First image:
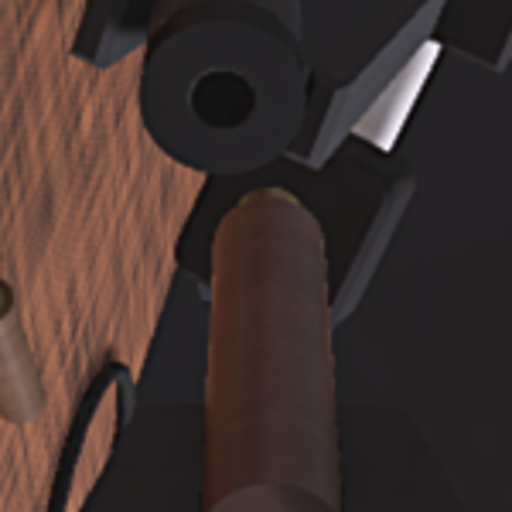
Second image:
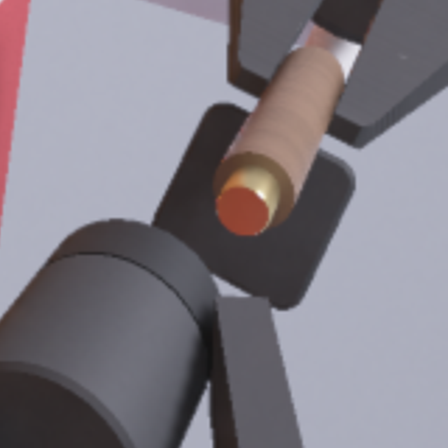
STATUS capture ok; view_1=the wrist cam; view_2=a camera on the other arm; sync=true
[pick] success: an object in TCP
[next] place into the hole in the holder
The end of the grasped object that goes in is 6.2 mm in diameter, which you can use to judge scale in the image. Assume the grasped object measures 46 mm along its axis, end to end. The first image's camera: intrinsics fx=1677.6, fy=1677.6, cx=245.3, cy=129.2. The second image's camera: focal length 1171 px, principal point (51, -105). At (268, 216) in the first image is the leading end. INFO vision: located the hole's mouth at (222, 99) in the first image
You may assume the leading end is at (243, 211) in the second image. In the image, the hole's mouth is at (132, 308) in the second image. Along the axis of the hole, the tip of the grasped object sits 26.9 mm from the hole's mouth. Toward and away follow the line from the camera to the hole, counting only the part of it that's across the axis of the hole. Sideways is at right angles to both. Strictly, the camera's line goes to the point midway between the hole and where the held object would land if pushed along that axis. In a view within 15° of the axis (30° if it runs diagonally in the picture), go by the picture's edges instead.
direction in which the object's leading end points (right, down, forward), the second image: [-0.37, 0.19, -0.91]
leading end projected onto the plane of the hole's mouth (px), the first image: (267, 96)
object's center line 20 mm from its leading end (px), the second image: (277, 143)
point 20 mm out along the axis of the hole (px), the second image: (189, 214)
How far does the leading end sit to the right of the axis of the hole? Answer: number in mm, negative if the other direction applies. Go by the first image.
5
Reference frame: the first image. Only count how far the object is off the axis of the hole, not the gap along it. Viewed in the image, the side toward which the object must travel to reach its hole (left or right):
Left
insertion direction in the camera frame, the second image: [-0.37, 0.19, -0.91]
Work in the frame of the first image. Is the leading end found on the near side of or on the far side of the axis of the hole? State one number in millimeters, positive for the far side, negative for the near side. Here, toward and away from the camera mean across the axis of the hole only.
0
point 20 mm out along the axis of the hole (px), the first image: (217, 185)
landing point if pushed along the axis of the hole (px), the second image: (177, 338)
